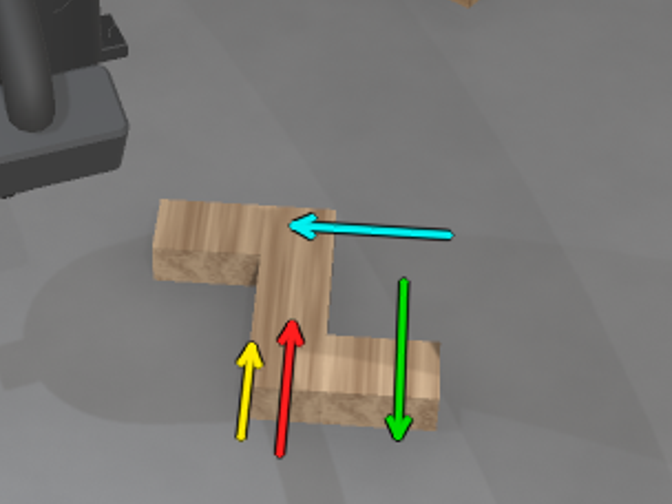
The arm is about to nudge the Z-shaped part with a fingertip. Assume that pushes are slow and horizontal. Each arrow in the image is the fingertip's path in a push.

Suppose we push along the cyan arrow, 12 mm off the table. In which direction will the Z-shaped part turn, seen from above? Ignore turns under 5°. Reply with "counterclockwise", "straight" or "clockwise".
counterclockwise
